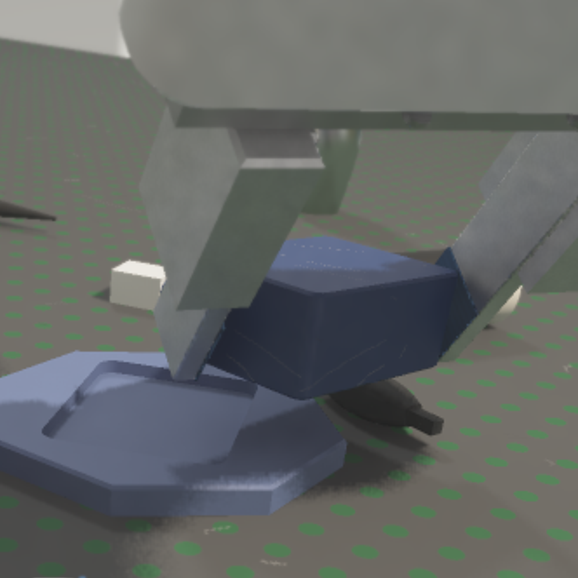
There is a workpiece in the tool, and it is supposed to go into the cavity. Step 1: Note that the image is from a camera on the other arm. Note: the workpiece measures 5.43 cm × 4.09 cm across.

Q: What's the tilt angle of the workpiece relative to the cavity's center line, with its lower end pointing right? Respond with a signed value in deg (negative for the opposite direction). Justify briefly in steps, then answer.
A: Lower end at [306, 358]
20 mm back along its center line: [321, 275]
If it were straight, that would be at [319, 275]
The difference has a component of 1.8 px right
At about 4.34 px/mm, that's 1.8 / 4.34 = 0.4 mm
Its top leans asin(0.4 / 20) = 1° that way, so its lower end points left
=> -1
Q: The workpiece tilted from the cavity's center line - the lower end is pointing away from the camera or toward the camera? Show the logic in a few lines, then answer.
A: If it were straight, the workpiece would be seen about 72° from end-on
It's seen about 74° from end-on
Its top leans 74 - 72 = 2° away from the camera, so its lower end points toward the camera
=> toward
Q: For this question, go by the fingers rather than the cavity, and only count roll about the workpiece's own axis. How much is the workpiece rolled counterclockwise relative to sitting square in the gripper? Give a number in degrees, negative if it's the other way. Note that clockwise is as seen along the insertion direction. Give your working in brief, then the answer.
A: Across its lower end, its midline runs from [246, 336] to [373, 382]
Square in the fingers, that would run from [270, 334] to [347, 386]
So it's rolled about 23° counterclockwise
=> +23
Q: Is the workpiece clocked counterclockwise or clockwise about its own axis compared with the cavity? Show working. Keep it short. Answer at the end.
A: Across its lower end, its midline runs from [246, 336] to [373, 382]
Matched to the cavity, that would run from [226, 345] to [389, 371]
So it's rolled about 33° clockwise
=> clockwise
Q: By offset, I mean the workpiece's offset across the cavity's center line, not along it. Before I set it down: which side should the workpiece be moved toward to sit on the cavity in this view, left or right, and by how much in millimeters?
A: Left, 35.0 millimeters
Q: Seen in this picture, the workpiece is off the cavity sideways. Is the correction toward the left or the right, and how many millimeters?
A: Toward the left, 35.0 mm
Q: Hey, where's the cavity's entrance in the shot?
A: [156, 407]
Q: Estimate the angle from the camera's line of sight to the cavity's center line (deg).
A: 68
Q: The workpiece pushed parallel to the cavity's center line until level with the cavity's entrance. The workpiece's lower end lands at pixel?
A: [296, 420]
